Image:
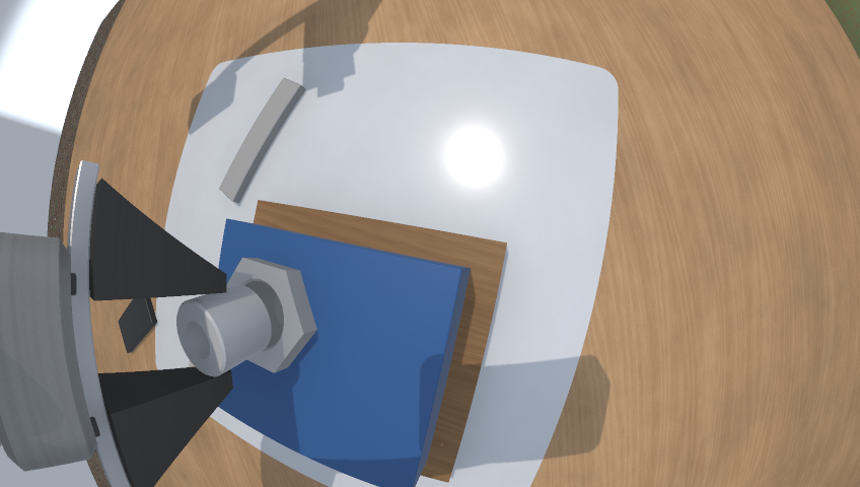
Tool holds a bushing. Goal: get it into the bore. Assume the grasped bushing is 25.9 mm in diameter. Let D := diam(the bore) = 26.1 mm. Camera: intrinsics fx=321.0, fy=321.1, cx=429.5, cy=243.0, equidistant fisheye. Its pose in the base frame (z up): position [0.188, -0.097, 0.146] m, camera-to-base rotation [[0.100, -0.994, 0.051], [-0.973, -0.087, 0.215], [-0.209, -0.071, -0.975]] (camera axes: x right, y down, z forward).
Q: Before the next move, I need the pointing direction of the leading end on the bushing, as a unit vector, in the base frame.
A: [0.18, 0.01, -0.98]
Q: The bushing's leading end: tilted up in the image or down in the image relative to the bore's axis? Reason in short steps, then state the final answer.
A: Leading end at [245, 319]
20 mm back along its center line: [206, 336]
If it were straight, that would be at [204, 326]
The difference has a component of 10.7 px down in the image
At about 3.12 px/mm, that's 10.7 / 3.12 = 3.4 mm
Its back end leans asin(3.4 / 20) = 10° that way, so its leading end points up in the image
Final answer: up
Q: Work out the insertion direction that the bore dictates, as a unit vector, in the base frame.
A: [0.00, 0.00, -1.00]
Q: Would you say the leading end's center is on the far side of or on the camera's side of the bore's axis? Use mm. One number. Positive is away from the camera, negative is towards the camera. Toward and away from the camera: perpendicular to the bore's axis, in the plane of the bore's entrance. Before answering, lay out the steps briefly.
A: Leading end at [245, 319], bore at [256, 315]
Gap along the axis ≈ 5.9 mm
Pushed straight in, it lands at [255, 317]
Its miss has a component of 1.0 px away from the camera
Scale that way ≈ 1.79 px/mm
Offset = 1.0 / 1.79 = 0.6 mm
Final answer: 0.6
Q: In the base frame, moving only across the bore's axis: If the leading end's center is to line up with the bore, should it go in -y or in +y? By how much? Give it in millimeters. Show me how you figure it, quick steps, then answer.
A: Move down in the image ≈ -0.8 mm, along [-0.95, -0.32, 0.00]
Move away from the camera ≈ -0.5 mm, along [-0.32, 0.95, 0.00]
y: -0.8 × -0.32 + -0.5 × 0.95 = -0.2 mm
Final answer: 0.2 mm -y
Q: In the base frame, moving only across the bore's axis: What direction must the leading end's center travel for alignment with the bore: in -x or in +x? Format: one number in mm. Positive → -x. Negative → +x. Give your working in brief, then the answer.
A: Move down in the image ≈ -0.8 mm, along [-0.95, -0.32, 0.00]
Move away from the camera ≈ -0.5 mm, along [-0.32, 0.95, 0.00]
x: -0.8 × -0.95 + -0.5 × -0.32 = 0.9 mm
Final answer: -0.9
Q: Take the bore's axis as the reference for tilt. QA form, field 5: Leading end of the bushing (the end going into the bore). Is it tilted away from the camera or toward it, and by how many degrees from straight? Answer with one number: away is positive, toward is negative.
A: -2°
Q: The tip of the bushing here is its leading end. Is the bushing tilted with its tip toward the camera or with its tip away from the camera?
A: It's tilted 2° with its tip toward the camera.
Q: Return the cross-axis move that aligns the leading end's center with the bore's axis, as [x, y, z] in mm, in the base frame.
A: [1.0, -0.2, 0.0]
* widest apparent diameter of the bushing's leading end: 70 px
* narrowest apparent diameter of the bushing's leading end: 43 px
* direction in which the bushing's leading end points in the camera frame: [0.21, -0.11, 0.97]
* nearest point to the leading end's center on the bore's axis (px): [245, 316]
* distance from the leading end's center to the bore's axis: 1.0 mm
